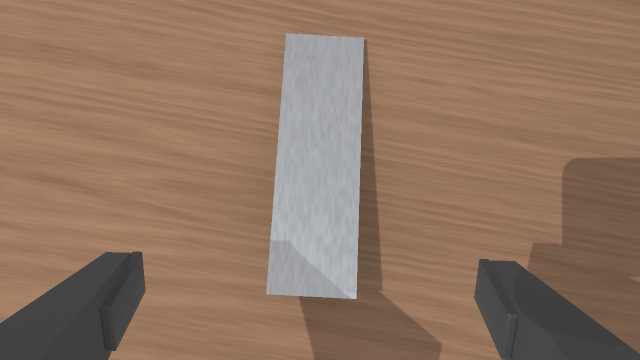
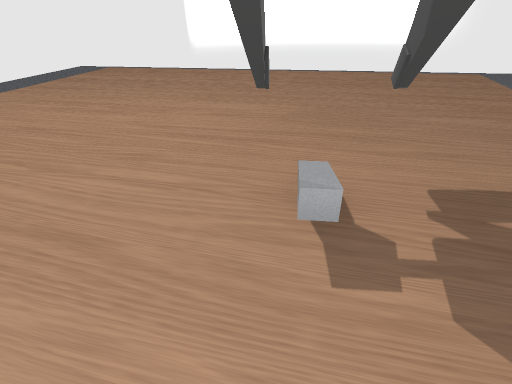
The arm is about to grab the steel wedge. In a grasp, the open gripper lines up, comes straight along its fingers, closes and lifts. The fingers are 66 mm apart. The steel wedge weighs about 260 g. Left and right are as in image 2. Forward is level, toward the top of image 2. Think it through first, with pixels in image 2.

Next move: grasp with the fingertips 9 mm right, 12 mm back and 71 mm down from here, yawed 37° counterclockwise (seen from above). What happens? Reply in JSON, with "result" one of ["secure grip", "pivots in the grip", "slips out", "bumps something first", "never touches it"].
Open fingertips: (293, 220) and (369, 189)
Their height above the table: 13 mm
Way in: clear.
The fingers overlap it by 12 mm from their tips.
They meet a corner or a slope.
That's too steep for friction to hold.
Answer: {"result": "slips out"}
